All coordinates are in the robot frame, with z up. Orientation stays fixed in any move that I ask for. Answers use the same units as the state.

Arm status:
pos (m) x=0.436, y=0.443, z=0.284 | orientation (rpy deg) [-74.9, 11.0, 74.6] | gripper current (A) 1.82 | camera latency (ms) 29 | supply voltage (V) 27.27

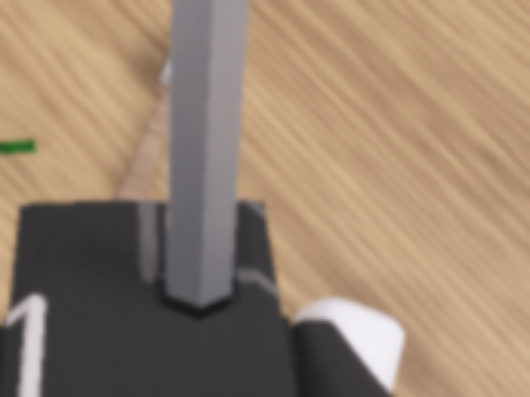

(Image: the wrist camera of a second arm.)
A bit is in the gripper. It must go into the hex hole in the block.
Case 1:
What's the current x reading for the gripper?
0.436 m
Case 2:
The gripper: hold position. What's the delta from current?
x=0.000, y=0.000, z=0.000
